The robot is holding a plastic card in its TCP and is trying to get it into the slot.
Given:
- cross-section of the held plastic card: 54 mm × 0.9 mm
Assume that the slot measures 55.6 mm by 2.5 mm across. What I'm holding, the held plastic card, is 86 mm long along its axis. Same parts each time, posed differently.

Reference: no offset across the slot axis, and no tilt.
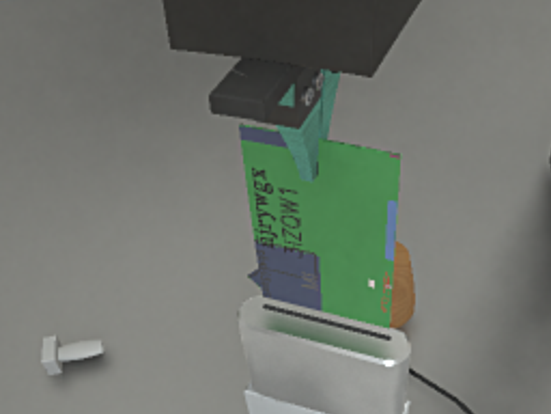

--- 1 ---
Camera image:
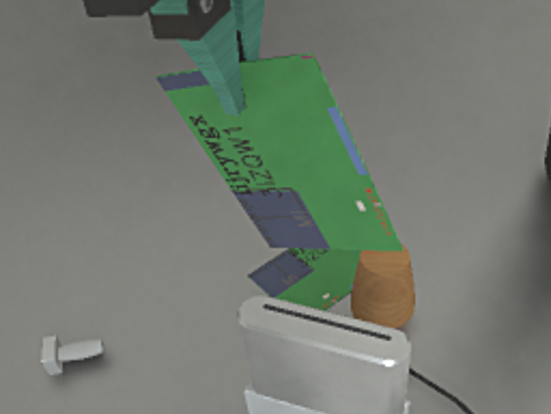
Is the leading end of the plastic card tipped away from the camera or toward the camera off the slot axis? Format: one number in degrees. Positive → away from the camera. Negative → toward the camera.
3
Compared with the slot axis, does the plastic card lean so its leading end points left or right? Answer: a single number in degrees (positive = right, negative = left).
19
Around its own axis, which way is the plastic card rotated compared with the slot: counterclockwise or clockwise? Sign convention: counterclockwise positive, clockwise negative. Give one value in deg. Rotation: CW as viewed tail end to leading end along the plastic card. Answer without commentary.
0
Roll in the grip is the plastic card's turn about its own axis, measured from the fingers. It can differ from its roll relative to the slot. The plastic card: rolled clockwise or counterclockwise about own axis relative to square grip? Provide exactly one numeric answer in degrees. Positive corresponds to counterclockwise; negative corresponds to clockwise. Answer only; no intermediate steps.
-1
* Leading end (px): (333, 248)
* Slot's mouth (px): (325, 321)
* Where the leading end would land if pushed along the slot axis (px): (336, 322)

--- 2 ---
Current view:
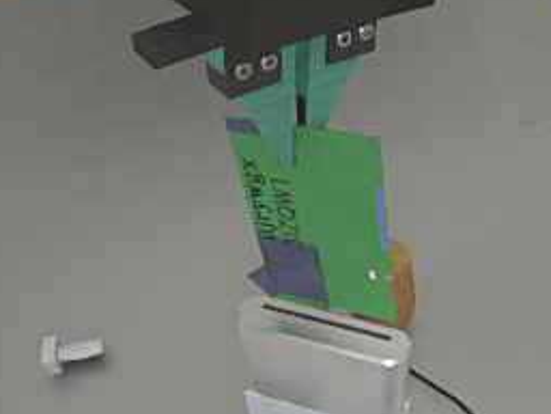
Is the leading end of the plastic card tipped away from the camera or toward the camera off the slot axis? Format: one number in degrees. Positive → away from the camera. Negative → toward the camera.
-1
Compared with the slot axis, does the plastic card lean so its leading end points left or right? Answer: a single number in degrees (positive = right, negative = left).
6
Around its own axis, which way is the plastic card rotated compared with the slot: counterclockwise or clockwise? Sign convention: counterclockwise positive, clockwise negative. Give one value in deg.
-5
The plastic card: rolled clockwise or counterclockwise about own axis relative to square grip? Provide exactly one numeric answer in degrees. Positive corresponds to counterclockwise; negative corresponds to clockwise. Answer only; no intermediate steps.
30
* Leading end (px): (332, 305)
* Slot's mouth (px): (325, 321)
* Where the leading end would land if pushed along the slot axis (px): (333, 324)

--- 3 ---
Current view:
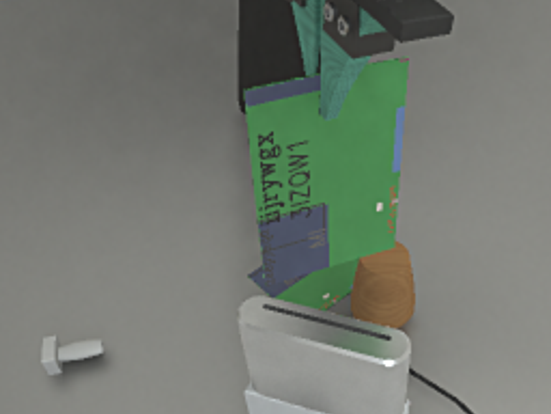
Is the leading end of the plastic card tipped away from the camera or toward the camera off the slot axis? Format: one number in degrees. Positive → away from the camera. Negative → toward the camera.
-1
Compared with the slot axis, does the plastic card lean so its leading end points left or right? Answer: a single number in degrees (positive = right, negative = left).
-1
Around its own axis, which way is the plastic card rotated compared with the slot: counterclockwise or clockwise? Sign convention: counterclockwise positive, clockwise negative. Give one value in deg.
41
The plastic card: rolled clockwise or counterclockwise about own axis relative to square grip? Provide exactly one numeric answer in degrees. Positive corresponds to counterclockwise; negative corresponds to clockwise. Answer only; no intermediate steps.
-6
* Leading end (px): (331, 265)
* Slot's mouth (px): (325, 321)
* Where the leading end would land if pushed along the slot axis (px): (332, 306)

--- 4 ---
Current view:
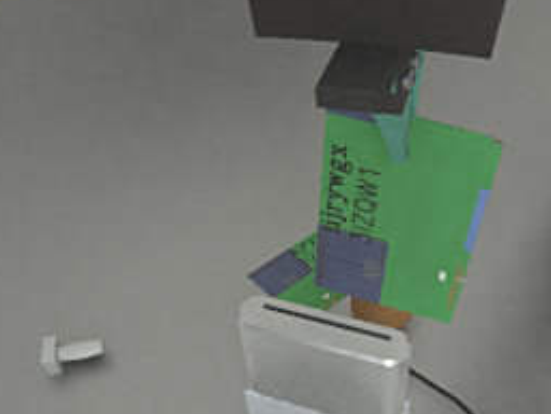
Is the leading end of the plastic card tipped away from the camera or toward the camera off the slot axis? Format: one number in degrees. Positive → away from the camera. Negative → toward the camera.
0
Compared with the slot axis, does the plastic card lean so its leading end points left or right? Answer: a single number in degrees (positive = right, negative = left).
-5
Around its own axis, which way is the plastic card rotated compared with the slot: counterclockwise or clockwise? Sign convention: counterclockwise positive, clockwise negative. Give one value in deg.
1
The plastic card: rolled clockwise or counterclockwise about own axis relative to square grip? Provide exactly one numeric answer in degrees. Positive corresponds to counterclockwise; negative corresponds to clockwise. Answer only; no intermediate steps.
-2
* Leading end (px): (381, 304)
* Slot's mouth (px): (325, 321)
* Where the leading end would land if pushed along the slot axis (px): (380, 336)

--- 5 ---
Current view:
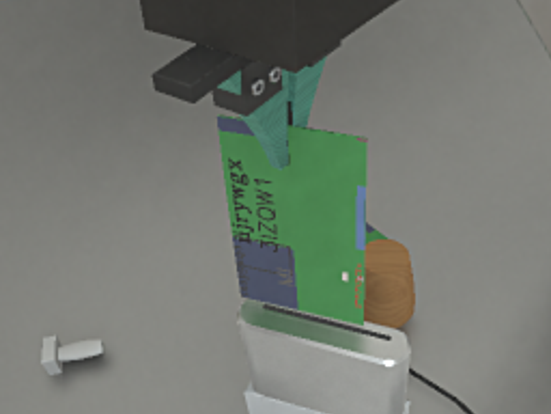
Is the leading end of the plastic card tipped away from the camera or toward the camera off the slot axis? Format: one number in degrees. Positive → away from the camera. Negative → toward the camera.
-6
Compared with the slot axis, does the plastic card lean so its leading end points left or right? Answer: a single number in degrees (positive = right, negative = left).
-1
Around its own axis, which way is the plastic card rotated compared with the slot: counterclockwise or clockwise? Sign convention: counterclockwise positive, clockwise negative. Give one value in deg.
0
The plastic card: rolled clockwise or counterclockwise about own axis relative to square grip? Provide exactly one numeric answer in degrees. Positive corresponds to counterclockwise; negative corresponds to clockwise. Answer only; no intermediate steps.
14
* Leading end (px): (300, 310)
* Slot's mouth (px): (325, 321)
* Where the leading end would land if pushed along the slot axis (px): (301, 314)

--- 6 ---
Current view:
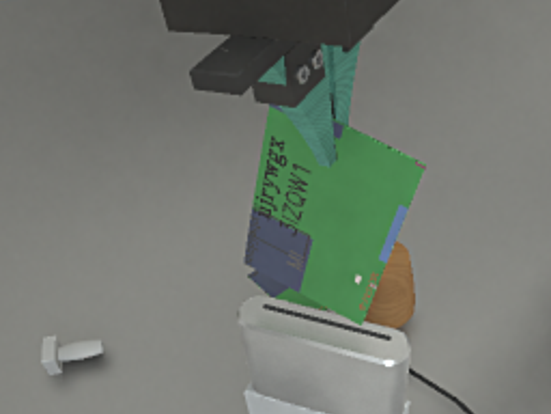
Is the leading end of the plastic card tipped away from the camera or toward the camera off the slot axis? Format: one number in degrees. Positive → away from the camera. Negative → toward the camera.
4
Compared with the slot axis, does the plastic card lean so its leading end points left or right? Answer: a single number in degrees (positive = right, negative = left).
-12
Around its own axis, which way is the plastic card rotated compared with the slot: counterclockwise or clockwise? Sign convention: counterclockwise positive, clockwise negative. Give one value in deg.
-8
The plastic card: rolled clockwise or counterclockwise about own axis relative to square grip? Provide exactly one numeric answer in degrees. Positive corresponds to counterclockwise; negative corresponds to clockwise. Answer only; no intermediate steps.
-1
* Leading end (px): (302, 293)
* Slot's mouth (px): (325, 321)
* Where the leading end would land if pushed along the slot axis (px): (304, 315)

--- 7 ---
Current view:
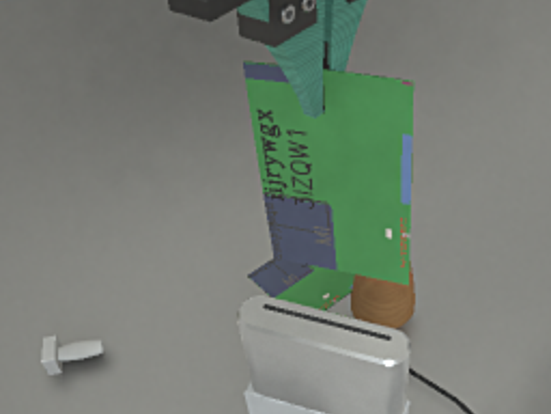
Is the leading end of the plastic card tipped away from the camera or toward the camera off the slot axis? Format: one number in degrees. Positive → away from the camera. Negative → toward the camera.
-2
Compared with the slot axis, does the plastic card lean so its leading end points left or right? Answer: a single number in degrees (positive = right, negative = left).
2
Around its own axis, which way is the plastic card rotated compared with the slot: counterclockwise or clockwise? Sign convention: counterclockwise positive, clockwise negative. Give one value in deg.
0
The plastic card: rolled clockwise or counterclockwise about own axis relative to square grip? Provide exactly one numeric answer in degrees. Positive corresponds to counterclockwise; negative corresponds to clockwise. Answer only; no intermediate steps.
18
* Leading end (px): (339, 270)
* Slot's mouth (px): (325, 321)
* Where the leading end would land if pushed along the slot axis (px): (341, 318)
